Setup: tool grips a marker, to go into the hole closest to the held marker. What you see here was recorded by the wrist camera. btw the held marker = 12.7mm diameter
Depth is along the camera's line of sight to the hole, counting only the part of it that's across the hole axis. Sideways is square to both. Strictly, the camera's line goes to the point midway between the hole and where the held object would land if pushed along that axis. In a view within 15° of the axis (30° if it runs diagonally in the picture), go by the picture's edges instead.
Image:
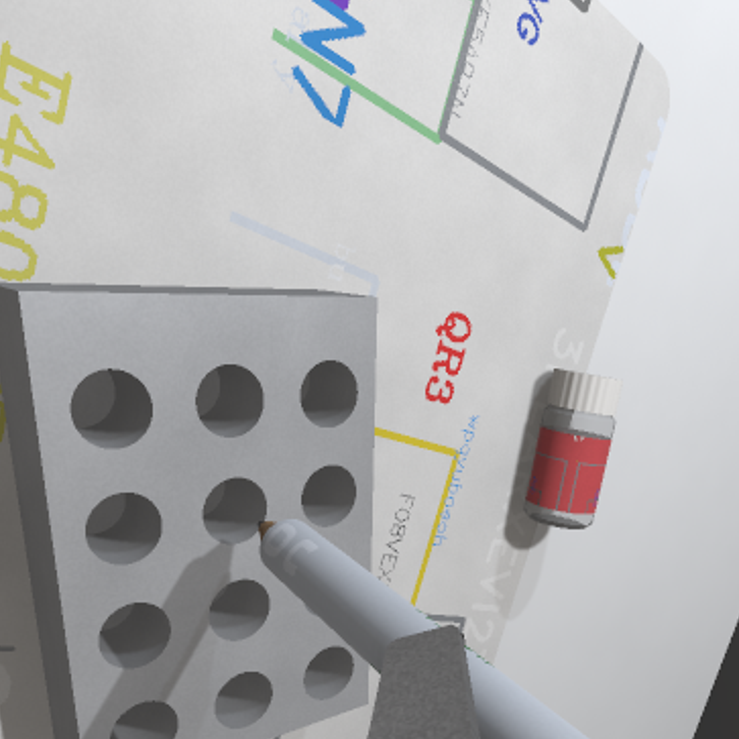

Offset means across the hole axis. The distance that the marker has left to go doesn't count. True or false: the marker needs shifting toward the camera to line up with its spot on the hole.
True
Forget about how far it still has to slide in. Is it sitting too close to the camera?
No
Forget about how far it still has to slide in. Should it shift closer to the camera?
Yes
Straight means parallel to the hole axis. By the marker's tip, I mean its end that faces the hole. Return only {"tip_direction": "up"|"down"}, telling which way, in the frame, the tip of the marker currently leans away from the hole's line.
{"tip_direction": "up"}
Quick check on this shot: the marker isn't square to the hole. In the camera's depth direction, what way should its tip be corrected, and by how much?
Toward the camera, 3°
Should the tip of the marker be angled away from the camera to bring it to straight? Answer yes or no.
no
